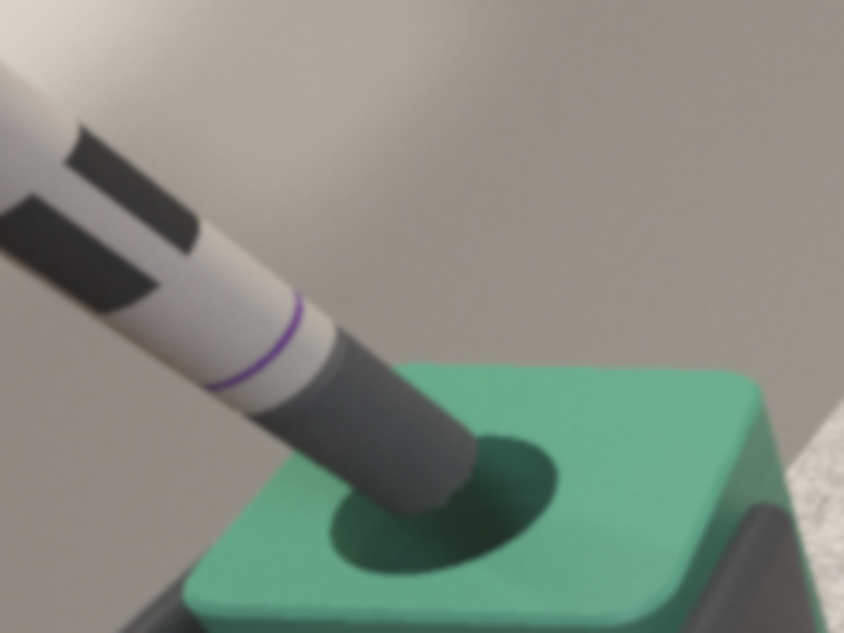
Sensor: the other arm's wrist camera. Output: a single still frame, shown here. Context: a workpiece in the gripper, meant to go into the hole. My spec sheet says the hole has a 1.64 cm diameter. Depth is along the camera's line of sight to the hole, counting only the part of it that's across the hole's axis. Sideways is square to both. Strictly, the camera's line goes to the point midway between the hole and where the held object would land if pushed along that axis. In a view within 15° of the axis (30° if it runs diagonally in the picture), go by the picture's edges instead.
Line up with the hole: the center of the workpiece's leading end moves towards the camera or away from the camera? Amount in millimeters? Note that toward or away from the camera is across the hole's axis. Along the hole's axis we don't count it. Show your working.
Leading end at [437, 476], hole at [446, 501]
Gap along the axis ≈ 1.3 mm
Pushed straight in, it lands at [444, 489]
Its miss has a component of 11.4 px away from the camera
Scale that way ≈ 7.66 px/mm
Offset = 11.4 / 7.66 = 1.5 mm
Answer: Towards, 1.5 mm

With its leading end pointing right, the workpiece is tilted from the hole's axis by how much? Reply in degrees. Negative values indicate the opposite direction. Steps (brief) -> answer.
Leading end at [437, 476]
20 mm back along its center line: [203, 307]
If it were straight, that would be at [316, 246]
The difference has a component of 130.9 px left
At about 17.78 px/mm, that's 130.9 / 17.78 = 7.4 mm
Its back end leans asin(7.4 / 20) = 22° that way, so its leading end points right
Answer: 22
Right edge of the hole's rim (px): [553, 459]
